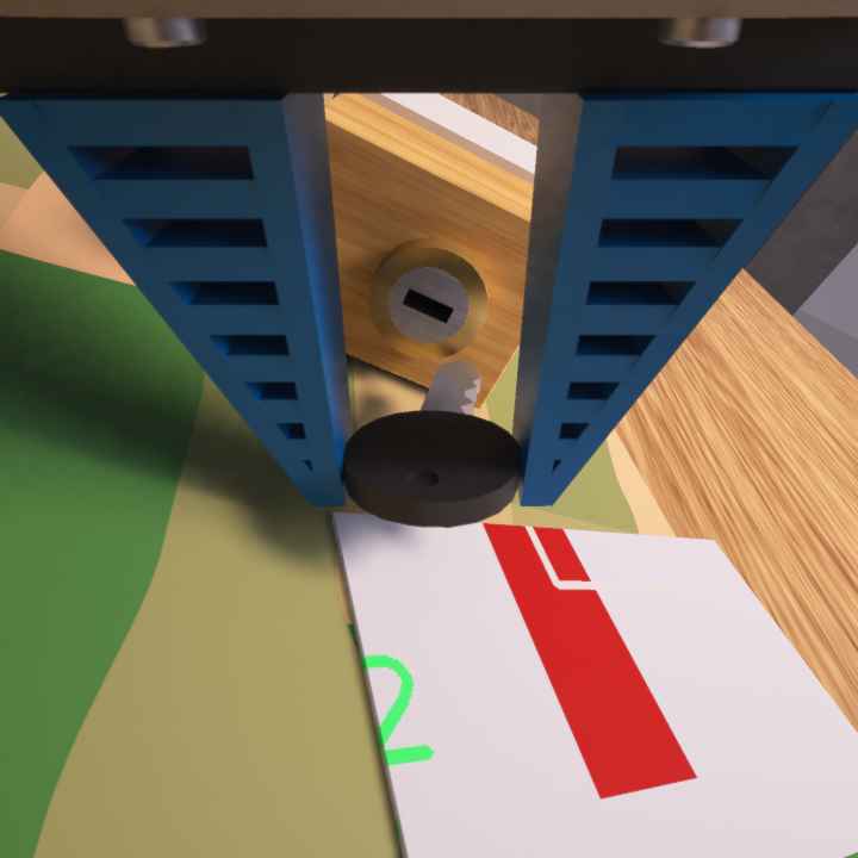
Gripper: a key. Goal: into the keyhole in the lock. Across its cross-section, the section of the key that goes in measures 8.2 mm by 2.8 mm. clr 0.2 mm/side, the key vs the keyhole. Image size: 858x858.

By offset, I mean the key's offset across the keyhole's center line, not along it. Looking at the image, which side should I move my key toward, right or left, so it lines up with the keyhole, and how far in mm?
Left, 7.2 mm
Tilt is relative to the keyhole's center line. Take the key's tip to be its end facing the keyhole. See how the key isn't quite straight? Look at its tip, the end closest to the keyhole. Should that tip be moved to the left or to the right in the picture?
Left
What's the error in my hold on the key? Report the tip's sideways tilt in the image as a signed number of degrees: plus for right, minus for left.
8°
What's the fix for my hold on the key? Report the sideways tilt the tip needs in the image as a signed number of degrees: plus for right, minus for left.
-8°
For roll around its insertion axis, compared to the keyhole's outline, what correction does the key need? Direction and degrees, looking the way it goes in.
Clockwise 25°
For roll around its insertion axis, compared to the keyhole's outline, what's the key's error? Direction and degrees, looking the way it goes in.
Counterclockwise 25°
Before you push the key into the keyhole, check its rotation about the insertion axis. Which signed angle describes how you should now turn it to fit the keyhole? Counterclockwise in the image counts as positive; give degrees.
-25°
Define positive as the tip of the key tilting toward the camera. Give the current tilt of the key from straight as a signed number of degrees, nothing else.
-7
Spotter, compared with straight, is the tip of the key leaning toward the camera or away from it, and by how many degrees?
Away from the camera, 7°
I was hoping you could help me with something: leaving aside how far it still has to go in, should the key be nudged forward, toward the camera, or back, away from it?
forward
